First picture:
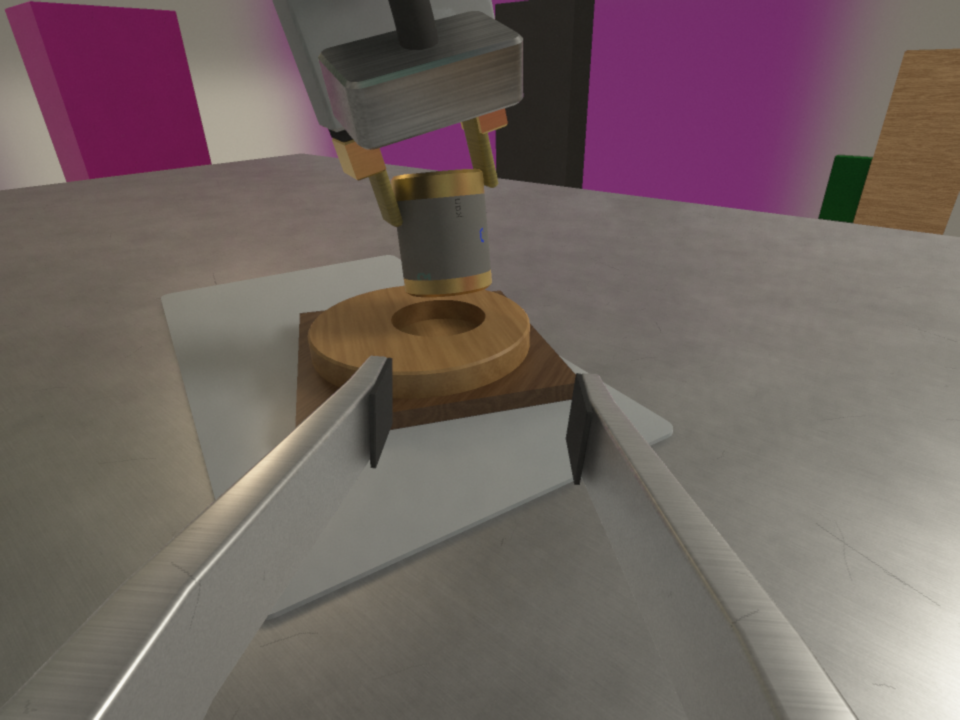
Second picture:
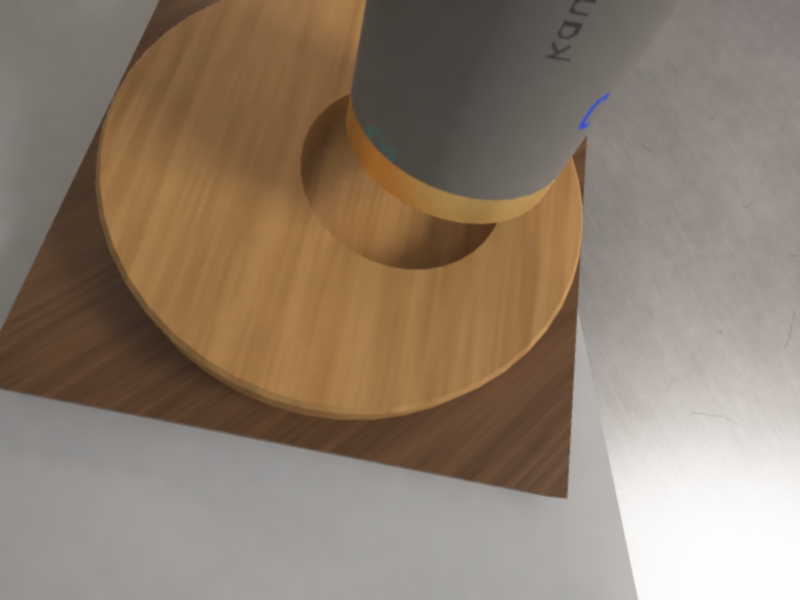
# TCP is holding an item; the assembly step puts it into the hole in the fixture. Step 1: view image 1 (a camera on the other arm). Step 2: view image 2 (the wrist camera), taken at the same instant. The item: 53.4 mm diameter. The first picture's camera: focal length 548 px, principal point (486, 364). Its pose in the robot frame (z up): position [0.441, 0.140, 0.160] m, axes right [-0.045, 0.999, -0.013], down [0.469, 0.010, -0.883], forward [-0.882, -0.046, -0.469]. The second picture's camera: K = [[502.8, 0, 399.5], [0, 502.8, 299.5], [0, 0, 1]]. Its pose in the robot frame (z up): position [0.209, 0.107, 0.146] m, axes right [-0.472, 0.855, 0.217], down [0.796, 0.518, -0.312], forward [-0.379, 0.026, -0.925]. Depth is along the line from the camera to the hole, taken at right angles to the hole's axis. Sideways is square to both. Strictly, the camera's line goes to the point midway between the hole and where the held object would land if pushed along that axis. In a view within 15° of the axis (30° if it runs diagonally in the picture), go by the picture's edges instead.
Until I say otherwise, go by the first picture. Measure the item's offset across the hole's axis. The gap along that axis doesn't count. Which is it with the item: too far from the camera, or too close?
Too far from the camera, 1.0 mm.
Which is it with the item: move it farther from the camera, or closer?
Move it closer to the camera, 1.0 mm.
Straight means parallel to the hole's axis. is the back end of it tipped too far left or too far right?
left
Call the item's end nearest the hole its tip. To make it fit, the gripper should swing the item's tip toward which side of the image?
Left
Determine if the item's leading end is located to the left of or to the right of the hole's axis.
Right
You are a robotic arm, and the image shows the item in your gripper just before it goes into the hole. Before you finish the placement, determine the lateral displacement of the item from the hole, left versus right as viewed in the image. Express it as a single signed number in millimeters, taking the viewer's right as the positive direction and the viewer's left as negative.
+7.4 mm
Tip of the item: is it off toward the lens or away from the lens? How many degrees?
Toward the lens, 11°
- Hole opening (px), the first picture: (438, 316)
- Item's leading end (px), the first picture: (449, 289)
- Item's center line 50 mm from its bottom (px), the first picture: (439, 204)
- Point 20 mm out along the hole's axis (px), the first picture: (436, 286)
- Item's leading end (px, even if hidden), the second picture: (450, 143)
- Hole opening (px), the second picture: (406, 172)
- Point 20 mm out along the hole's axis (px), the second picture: (425, 128)
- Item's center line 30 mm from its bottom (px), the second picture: (496, 32)
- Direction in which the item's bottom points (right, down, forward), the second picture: [-0.23, 0.49, 0.84]
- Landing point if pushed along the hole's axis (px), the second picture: (431, 181)
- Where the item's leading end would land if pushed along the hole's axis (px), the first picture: (450, 315)
